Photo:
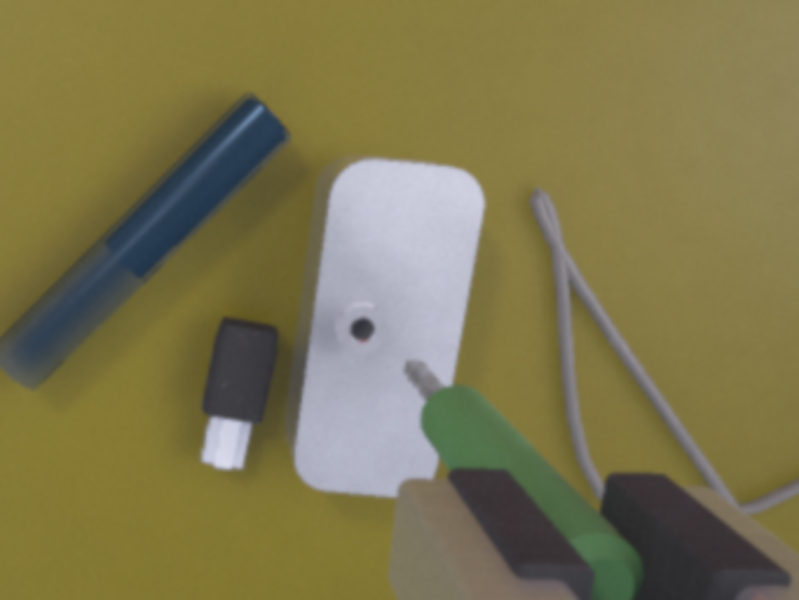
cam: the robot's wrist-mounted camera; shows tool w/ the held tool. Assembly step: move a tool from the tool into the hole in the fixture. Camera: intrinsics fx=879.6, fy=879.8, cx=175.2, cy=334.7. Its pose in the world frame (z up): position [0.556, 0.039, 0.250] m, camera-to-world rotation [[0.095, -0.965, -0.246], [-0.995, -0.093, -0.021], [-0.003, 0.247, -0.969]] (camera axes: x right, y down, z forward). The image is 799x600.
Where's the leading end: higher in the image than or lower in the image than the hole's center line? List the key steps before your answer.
Leading end at (407, 360), hole at (362, 329)
Gap along the axis ≈ 44.4 mm
Pushed straight in, it lands at (363, 312)
Its miss has a component of 17.1 px toward the top of the picture
Scale that way ≈ 3.79 px/mm
Offset = 17.1 / 3.79 = 4.5 mm
So: higher

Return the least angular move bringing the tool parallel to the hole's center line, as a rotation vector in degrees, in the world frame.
[0, 2, 0]

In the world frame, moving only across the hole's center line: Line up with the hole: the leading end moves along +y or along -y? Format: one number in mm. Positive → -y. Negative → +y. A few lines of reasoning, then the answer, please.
Move right ≈ 0.0 mm, along [0.10, -1.00, 0.00]
Move toward the bottom of the picture ≈ 4.5 mm, along [-1.00, -0.10, 0.00]
y: 0.0 × -1.0 + 4.5 × -0.1 = -0.4 mm
So: 0.4

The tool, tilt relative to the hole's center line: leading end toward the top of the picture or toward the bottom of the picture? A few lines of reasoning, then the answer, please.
Leading end at (407, 360)
50 mm back along its center line: (489, 459)
If it were straight, that would be at (489, 450)
The difference has a component of 8.3 px toward the bottom of the picture
At about 6.17 px/mm, that's 8.3 / 6.17 = 1.3 mm
Its back end leans asin(1.3 / 50) = 1° that way, so its leading end points toward the top of the picture
So: up
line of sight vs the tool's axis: 23°
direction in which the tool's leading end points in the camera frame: [0.00, -0.27, 0.96]
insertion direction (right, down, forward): [0.00, -0.25, 0.97]
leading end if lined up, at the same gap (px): (405, 381)
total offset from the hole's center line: 4.5 mm
